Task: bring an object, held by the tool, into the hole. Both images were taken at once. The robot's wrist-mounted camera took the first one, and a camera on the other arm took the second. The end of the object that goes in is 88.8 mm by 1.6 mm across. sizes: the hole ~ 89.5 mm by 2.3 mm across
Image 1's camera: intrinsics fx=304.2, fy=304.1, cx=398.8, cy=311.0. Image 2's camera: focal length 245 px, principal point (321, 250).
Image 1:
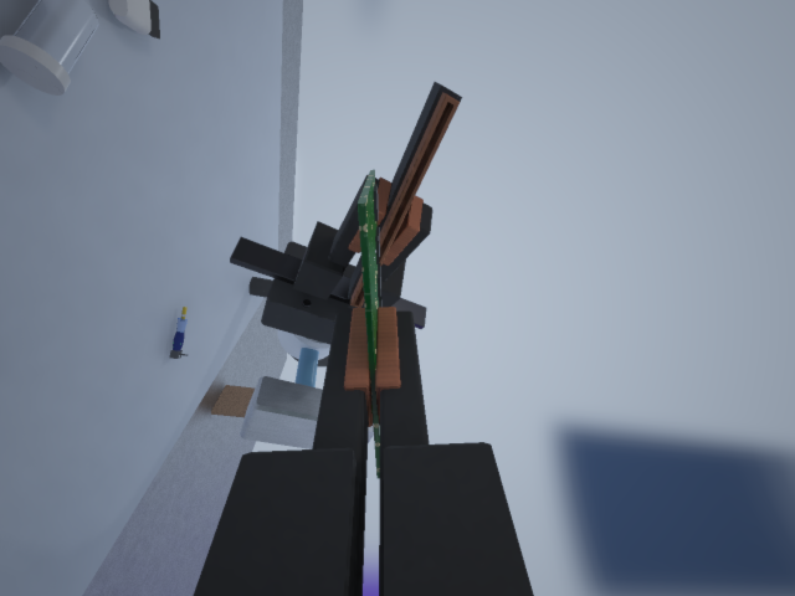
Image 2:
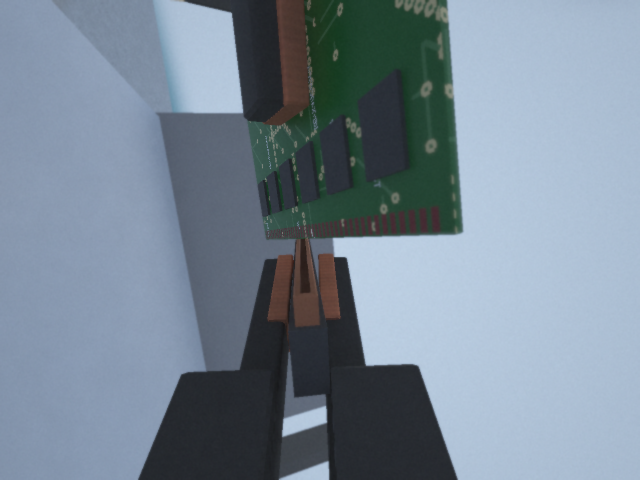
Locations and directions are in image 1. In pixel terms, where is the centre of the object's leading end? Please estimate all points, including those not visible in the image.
(377, 282)
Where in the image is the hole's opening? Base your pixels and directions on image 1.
(393, 225)
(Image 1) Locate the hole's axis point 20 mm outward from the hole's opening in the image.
(395, 249)
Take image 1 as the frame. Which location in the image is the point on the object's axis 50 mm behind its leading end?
(374, 356)
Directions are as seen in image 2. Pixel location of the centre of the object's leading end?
(311, 238)
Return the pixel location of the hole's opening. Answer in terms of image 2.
(302, 245)
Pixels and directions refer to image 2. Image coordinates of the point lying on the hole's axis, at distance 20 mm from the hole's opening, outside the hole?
(299, 193)
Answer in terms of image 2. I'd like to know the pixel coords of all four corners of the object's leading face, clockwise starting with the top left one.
(267, 239), (270, 239), (448, 233), (440, 235)
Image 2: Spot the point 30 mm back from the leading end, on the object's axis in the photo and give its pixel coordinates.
(296, 131)
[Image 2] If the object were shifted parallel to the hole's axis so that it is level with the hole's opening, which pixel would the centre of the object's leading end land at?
(312, 263)
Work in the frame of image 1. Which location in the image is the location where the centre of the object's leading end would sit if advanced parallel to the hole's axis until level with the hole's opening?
(377, 273)
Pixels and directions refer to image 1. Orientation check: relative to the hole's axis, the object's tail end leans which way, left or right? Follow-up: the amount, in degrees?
Left, 0.2°
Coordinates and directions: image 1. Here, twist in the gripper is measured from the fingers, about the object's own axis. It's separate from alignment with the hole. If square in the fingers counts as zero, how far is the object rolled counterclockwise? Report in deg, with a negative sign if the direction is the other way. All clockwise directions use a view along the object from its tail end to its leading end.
0.0
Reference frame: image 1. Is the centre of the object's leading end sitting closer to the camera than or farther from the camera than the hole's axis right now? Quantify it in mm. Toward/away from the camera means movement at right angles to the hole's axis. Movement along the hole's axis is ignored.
Farther, 23 mm
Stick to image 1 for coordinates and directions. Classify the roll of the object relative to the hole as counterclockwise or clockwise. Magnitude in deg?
Counterclockwise, 24.5°
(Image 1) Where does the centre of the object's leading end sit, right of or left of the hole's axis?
Left
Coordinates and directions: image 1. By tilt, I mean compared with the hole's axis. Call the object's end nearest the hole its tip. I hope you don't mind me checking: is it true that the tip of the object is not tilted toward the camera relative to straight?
Yes
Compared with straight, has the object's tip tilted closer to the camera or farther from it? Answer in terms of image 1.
Farther from the camera.
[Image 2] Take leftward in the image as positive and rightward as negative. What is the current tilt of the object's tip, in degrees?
-4.2°
